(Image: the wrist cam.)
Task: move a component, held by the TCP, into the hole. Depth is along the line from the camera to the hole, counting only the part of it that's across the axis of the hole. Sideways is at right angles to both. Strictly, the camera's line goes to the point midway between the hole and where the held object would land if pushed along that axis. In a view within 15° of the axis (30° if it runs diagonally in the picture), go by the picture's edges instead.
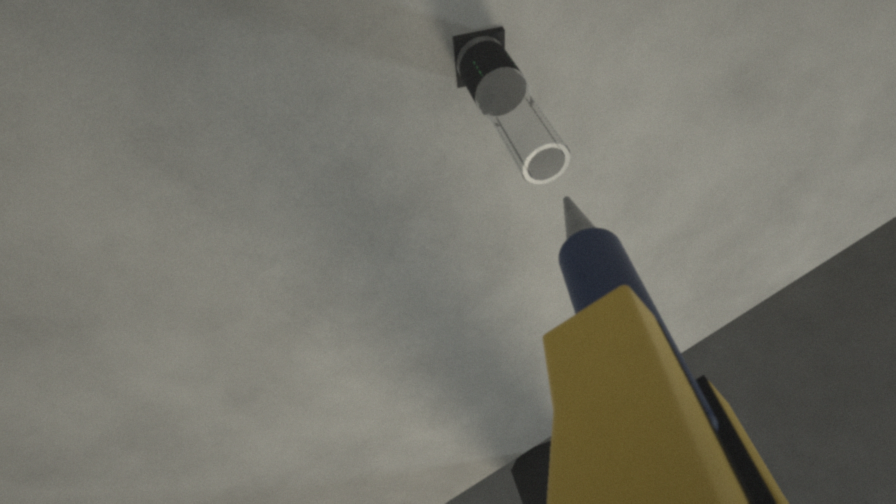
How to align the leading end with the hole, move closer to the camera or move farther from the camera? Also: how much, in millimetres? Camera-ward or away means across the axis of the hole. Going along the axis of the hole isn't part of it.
Closer, 1.8 mm
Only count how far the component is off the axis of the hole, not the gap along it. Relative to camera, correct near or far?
Near
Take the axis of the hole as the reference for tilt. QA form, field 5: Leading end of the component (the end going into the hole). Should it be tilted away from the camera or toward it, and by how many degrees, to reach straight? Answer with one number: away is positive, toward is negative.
-21°
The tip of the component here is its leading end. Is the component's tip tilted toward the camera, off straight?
No.
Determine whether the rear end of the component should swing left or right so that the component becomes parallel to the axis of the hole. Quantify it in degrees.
Right, 4°
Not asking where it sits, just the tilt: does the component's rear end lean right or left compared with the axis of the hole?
Left
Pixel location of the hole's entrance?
(546, 164)
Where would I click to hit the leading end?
(566, 199)
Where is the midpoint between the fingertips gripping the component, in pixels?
(639, 373)
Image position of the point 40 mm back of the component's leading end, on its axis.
(598, 274)
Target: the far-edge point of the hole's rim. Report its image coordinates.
(553, 176)
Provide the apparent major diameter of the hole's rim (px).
41 px
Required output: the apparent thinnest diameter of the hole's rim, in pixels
28 px
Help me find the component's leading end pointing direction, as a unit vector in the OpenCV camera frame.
[0.00, -0.51, 0.86]
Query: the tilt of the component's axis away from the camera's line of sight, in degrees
28°
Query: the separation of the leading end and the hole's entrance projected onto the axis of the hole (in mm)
14.9 mm
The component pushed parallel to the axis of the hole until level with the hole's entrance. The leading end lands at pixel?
(547, 168)
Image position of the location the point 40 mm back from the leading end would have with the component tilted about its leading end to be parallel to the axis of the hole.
(632, 304)
